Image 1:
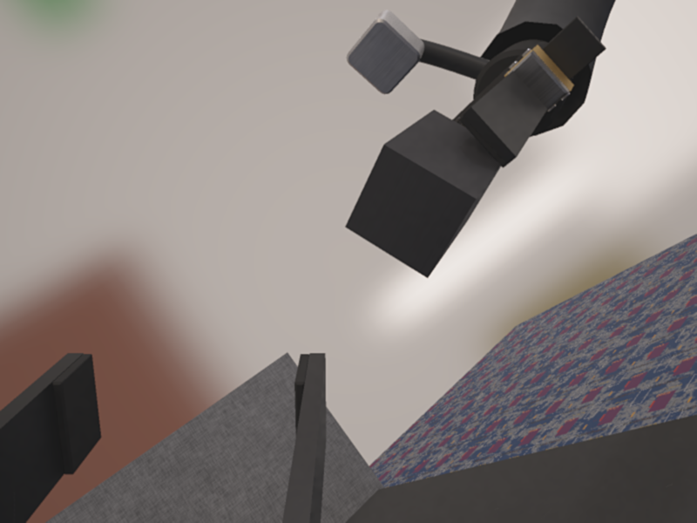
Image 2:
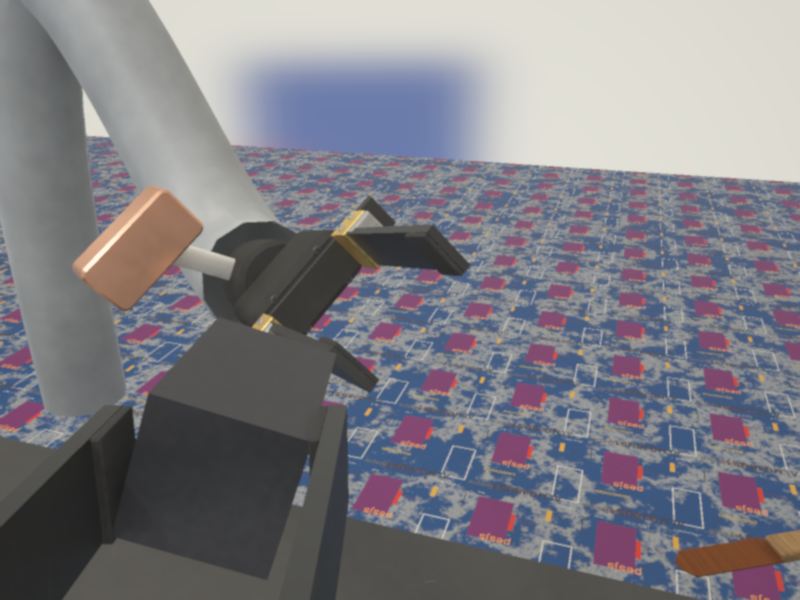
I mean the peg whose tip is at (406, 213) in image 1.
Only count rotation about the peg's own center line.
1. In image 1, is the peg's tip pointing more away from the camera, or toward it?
toward
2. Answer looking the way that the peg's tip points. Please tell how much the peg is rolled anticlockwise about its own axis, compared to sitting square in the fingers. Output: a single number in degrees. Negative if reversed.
-18
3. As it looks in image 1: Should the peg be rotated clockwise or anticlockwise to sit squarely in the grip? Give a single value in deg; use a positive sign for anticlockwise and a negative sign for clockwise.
-18
